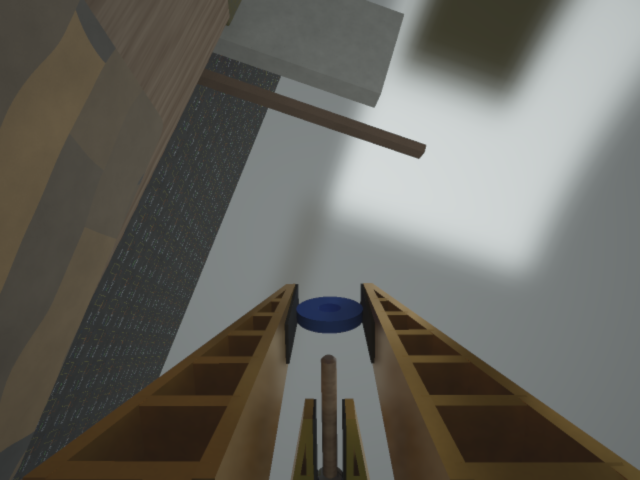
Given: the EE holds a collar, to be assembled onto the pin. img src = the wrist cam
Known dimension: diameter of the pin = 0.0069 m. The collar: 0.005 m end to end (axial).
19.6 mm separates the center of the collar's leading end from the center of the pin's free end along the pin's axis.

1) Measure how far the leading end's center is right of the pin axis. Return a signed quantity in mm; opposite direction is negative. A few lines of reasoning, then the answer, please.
Leading end at [329, 319], pin at [328, 357]
Gap along the axis ≈ 19.6 mm
Pushed straight on, it lands at [330, 363]
Its miss has a component of 1.5 px right
Scale that way ≈ 2.34 px/mm
Offset = 1.5 / 2.34 = 0.6 mm
Final answer: 0.6
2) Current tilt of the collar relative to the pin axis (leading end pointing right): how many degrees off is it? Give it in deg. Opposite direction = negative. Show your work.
Leading end at [329, 319]
10 mm back along its center line: [329, 296]
If it were straight, that would be at [329, 296]
The difference has a component of 0.0 px right
At about 2.47 px/mm, that's 0.0 / 2.47 = 0.0 mm
Its rear end leans asin(0.0 / 10) = 0° that way
Final answer: 0
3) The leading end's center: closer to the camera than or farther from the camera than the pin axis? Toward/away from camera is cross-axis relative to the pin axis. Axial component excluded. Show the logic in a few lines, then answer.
Leading end at [329, 319], pin at [328, 357]
Gap along the axis ≈ 19.6 mm
Pushed straight on, it lands at [330, 363]
Its miss has a component of 6.1 px closer to the camera
Scale that way ≈ 1.2 px/mm
Offset = 6.1 / 1.2 = 5.1 mm
Final answer: closer
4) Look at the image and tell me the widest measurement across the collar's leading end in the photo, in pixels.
66
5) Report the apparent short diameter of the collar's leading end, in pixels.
27
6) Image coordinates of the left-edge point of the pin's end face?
[323, 357]
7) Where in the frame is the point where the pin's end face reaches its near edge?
[328, 359]
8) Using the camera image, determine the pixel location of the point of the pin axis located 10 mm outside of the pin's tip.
[328, 335]
